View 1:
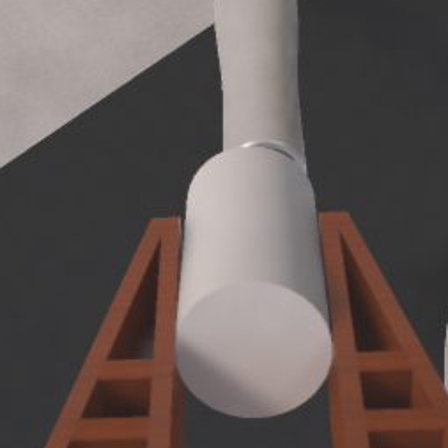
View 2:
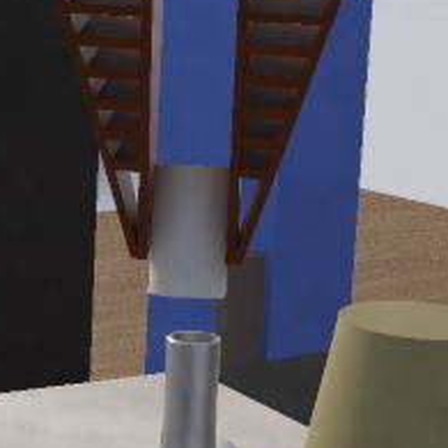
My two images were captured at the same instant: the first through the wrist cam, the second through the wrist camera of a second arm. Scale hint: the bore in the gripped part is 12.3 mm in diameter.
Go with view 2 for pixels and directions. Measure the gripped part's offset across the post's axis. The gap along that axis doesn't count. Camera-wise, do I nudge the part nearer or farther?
nearer
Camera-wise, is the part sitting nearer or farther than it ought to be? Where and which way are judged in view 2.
farther
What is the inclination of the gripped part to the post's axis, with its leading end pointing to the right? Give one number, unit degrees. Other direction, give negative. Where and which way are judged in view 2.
0
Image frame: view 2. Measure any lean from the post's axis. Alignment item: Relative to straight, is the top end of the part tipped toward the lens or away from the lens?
The top end is tipped 10° away from the lens.
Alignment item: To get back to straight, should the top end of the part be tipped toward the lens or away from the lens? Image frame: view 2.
The top end should be tipped 10° toward the lens.
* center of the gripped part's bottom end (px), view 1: (250, 202)
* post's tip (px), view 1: (265, 174)
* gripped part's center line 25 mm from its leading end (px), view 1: (252, 328)
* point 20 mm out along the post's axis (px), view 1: (271, 282)
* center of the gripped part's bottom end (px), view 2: (186, 295)
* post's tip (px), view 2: (193, 337)
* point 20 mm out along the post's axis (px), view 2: (198, 248)
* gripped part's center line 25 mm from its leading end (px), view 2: (192, 182)
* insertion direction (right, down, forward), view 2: [-0.04, 0.98, 0.19]
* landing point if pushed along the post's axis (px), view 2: (184, 333)
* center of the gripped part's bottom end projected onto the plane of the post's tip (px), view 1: (249, 159)
